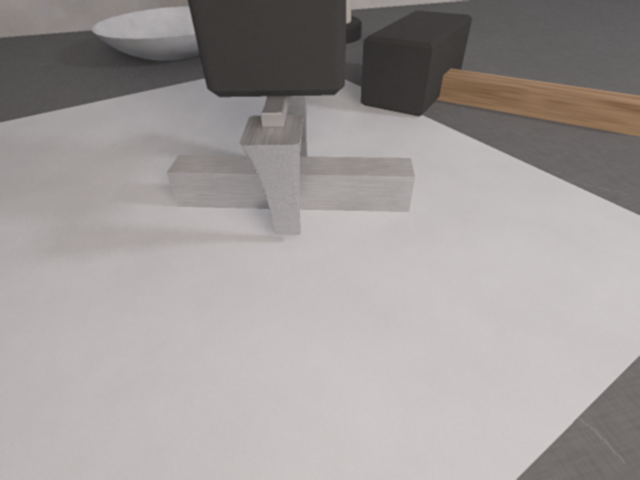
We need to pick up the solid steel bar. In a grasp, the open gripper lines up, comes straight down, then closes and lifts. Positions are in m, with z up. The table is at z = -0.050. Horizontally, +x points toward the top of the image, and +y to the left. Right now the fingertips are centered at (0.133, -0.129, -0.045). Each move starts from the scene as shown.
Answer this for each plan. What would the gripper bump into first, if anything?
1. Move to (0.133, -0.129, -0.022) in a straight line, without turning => Nothing
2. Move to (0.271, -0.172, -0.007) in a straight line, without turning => The solid steel bar
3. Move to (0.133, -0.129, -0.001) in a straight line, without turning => Nothing
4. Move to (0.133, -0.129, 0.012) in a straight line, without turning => Nothing
